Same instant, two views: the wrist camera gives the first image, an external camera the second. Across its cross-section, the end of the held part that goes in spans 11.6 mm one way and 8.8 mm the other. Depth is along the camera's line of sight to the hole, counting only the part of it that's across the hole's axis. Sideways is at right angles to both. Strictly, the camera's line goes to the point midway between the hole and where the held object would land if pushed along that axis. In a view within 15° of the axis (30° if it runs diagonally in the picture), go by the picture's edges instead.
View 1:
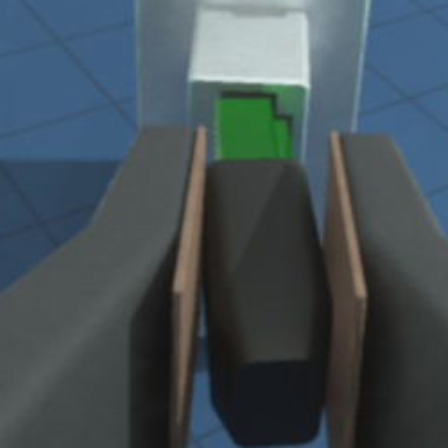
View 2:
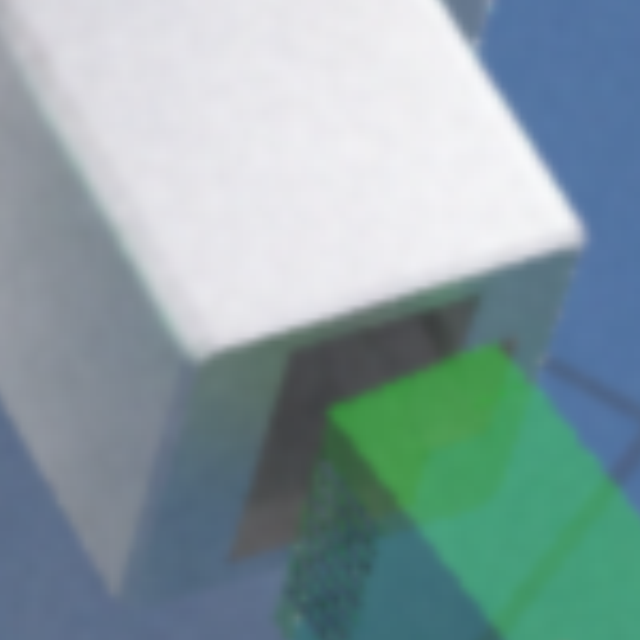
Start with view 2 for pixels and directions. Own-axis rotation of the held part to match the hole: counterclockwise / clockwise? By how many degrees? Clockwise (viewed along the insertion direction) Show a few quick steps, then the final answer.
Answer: Across its leading end, its midline runs from (269, 525) to (488, 433)
Matched to the hole, that would run from (269, 524) to (488, 434)
So it's rolled about 0°
=> 0°

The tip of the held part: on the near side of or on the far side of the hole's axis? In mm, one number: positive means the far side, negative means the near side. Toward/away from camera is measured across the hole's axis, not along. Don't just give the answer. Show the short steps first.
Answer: View 2: leading end at (379, 479), hole at (352, 430)
View 1: leading end at (240, 136), hole at (246, 131)
Let g be the gap along the axis, d the offset away from view 2's camera, and s the offset to the right in view 2
s ≈ -0.1 mm
In view 2 it looks 1.9 mm out along the axis: 0.88 g + 0.48 d = 1.9
In view 1 it looks -0.7 mm across the axis (right is positive): 0.45 d + 0.89 s = -0.7
Solving: g = 2.9 mm, d = -1.4 mm
=> -1.4

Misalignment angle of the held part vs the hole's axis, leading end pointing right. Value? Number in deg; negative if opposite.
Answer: -6
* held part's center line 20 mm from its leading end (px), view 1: (255, 241)
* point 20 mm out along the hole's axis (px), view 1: (242, 235)
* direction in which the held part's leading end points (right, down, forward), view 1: [-0.14, -0.55, 0.82]
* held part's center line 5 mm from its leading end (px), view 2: (460, 585)
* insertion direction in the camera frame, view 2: [-0.34, -0.79, 0.51]
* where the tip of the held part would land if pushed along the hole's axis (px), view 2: (340, 414)
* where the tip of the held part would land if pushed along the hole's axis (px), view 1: (241, 123)

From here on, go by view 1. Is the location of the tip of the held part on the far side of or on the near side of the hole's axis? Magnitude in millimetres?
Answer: 1.2 mm to the near side
